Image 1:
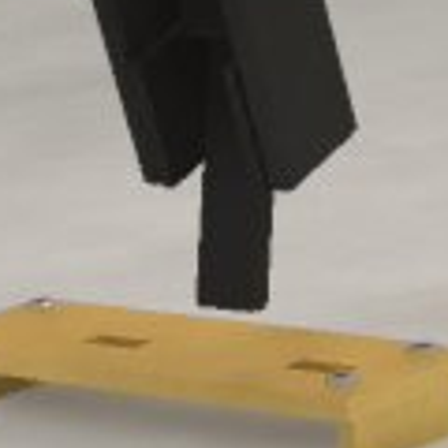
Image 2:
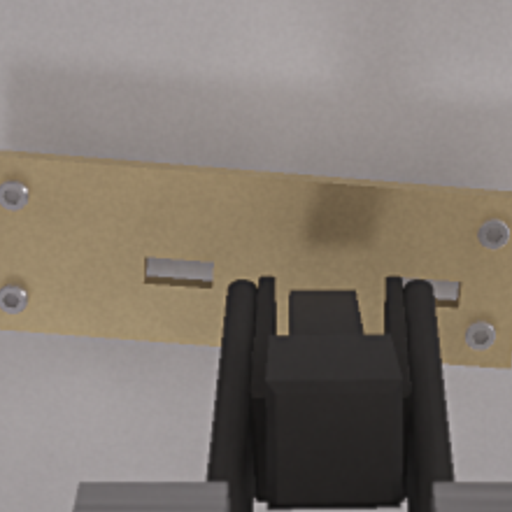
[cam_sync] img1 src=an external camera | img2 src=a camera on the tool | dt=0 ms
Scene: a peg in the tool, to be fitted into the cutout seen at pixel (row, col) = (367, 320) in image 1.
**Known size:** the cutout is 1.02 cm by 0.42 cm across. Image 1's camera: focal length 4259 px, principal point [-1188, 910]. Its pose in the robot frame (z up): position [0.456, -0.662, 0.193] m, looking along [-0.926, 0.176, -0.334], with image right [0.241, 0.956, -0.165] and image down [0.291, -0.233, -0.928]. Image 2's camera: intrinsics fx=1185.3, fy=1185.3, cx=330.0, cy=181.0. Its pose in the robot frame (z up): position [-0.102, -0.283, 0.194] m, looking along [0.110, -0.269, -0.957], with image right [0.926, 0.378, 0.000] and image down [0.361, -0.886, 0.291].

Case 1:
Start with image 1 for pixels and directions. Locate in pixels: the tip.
[231, 309]

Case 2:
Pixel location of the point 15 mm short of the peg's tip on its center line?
[237, 202]

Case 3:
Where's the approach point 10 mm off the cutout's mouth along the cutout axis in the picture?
[317, 297]

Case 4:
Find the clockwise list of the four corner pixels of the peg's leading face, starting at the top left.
[200, 307], [211, 305], [261, 310], [251, 312]

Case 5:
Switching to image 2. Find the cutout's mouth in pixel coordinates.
[426, 292]

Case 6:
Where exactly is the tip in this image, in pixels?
[322, 300]

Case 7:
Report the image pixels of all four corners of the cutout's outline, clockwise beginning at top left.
[393, 276], [462, 282], [458, 308], [390, 303]

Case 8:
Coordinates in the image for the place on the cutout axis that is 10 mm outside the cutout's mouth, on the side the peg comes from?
[431, 319]

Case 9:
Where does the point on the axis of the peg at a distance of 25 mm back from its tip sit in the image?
[326, 353]

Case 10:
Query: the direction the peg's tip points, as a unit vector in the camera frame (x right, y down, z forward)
[-0.03, -0.16, 0.99]

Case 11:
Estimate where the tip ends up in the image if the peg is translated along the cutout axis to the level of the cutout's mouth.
[322, 282]

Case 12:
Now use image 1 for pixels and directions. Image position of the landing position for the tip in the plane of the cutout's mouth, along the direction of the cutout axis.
[233, 355]

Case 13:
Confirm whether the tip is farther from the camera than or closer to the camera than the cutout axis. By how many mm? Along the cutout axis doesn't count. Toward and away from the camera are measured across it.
10 mm farther

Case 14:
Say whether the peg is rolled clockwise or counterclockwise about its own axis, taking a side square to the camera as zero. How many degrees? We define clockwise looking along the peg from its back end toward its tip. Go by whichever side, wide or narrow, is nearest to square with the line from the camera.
36 degrees clockwise

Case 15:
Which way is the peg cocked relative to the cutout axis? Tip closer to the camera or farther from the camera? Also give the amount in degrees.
5 degrees closer

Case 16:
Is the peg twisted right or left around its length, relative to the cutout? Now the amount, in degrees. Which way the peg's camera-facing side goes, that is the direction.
5 degrees right
